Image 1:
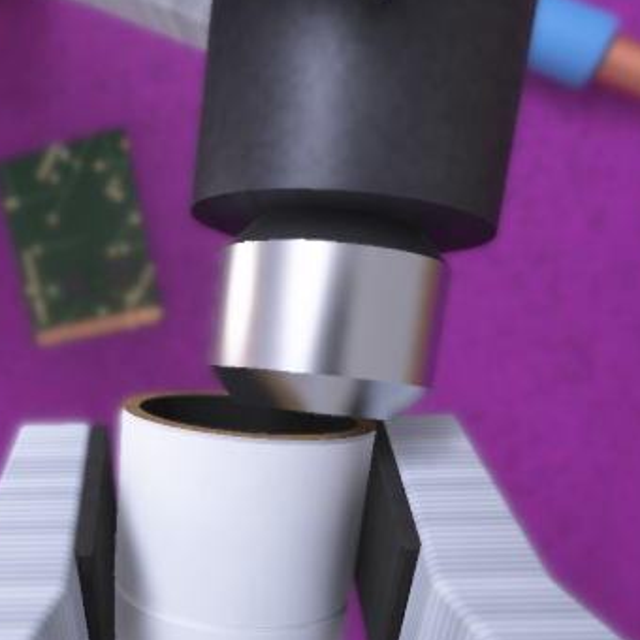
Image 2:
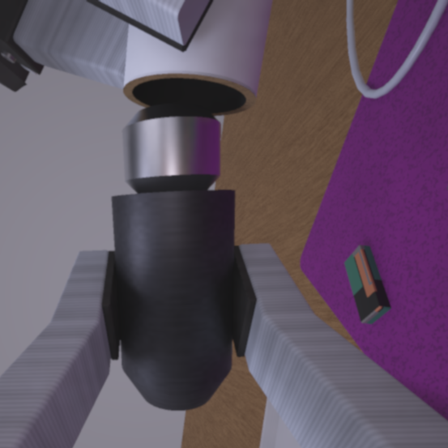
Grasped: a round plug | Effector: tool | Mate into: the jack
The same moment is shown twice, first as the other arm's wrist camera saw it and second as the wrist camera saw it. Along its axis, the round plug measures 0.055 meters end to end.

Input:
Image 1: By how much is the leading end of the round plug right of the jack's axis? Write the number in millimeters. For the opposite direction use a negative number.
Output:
+5

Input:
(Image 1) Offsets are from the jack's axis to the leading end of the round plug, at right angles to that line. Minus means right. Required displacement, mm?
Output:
5 mm

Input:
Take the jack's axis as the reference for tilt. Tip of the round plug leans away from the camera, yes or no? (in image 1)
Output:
No

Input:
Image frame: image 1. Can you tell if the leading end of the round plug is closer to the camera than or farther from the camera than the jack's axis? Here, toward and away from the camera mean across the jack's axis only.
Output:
closer

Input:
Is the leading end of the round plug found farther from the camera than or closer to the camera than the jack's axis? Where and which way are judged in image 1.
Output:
closer

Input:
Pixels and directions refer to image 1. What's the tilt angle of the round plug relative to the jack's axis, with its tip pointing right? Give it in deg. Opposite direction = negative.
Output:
-1.1
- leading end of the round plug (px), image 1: [312, 411]
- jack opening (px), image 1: [247, 412]
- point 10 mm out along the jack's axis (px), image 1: [260, 289]
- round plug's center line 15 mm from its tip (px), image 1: [340, 213]
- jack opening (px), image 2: [188, 98]
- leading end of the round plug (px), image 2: [170, 112]
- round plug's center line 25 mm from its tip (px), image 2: [173, 251]
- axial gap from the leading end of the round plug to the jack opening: 1 mm
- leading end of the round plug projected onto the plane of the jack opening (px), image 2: [171, 106]
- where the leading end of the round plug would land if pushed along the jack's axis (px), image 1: [311, 424]
